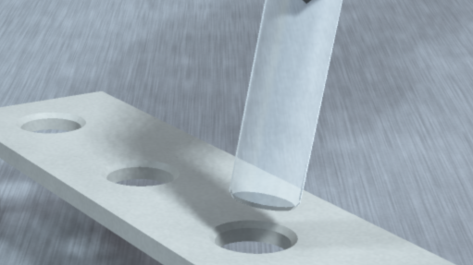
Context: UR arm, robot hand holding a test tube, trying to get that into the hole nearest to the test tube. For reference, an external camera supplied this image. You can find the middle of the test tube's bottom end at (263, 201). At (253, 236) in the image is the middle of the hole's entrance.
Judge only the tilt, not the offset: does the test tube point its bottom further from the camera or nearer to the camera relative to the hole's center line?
nearer

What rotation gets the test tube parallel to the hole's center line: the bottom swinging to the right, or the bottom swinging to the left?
right

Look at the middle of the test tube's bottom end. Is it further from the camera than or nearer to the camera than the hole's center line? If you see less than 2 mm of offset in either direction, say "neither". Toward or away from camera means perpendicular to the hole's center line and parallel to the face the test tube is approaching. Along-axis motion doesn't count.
neither

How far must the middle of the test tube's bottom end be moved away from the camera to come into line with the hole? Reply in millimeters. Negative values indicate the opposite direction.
-1.0

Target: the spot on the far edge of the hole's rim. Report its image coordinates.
(253, 222)

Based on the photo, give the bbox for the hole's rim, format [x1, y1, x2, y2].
[214, 222, 291, 251]

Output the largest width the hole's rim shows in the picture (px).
77

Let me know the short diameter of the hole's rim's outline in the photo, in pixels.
29

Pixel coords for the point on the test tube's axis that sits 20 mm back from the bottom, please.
(284, 96)

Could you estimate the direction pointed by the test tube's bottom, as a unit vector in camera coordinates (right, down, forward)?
[-0.15, 0.94, 0.30]

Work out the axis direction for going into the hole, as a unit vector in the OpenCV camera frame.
[0.00, 0.92, 0.39]

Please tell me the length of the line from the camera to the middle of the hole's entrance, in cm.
25.3 cm

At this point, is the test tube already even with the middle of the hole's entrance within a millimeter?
no

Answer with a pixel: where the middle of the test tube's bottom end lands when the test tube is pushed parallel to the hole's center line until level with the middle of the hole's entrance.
(262, 234)
